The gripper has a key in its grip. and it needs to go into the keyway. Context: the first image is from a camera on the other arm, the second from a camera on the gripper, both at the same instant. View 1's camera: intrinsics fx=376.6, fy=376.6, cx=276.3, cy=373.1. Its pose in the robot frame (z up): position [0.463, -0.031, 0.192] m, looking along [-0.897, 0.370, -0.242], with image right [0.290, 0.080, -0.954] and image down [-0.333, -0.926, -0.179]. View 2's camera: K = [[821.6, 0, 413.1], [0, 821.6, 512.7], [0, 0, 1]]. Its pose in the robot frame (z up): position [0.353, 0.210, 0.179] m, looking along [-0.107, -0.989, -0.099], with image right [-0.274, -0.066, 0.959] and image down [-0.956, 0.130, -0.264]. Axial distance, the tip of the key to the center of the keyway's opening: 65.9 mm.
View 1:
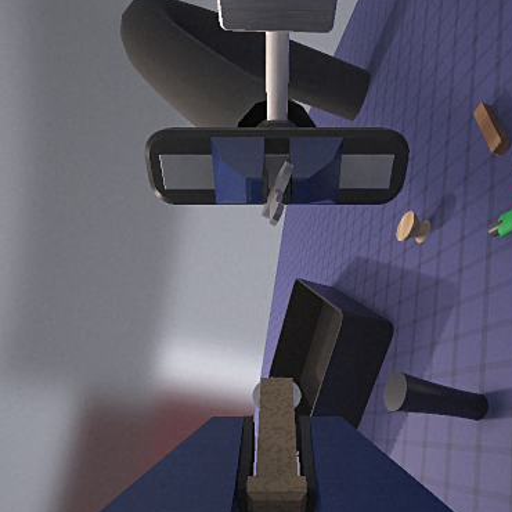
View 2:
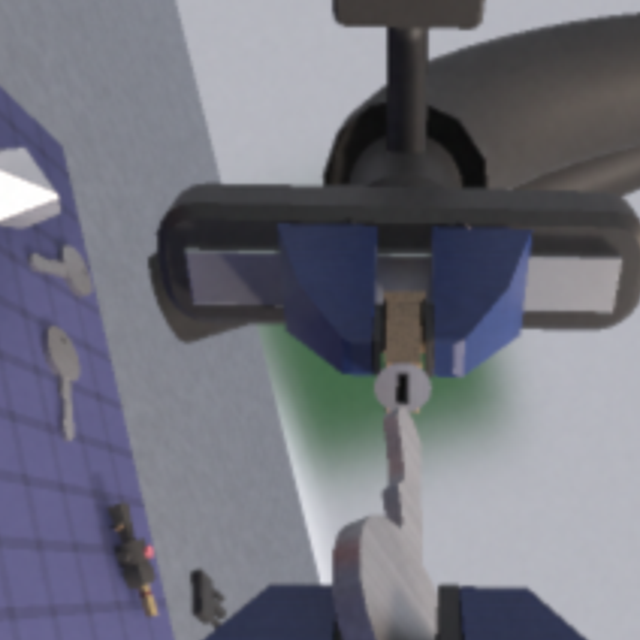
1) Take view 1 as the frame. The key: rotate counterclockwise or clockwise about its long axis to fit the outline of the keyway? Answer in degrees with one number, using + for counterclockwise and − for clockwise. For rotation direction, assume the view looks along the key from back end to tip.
-28
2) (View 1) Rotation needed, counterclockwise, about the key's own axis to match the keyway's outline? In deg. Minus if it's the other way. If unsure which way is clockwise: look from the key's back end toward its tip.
-28
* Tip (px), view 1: (276, 217)
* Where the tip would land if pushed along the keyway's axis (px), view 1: (276, 292)
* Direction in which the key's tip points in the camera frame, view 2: [0.00, -0.62, 0.78]
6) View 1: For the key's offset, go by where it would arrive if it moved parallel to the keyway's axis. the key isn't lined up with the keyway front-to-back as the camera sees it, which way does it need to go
back, away from the camera
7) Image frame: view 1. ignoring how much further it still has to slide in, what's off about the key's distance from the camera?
it's too close
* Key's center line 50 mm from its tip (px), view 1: (276, 189)
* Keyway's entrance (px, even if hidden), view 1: (276, 396)
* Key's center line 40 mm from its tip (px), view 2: (399, 588)
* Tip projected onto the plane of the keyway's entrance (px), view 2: (404, 261)
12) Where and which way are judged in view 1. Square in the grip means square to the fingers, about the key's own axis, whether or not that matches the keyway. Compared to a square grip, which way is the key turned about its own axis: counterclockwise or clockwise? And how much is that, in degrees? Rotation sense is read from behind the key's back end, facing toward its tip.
Counterclockwise, 28°
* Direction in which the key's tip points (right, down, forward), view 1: [0.00, 0.60, -0.80]
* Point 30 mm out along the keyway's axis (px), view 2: (401, 456)
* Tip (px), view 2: (402, 417)
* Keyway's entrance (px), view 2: (402, 388)
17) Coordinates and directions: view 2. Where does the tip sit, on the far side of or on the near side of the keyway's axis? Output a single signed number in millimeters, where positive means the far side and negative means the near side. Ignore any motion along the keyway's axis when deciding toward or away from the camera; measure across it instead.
-33
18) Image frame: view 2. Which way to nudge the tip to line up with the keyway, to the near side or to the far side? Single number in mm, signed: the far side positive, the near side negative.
33
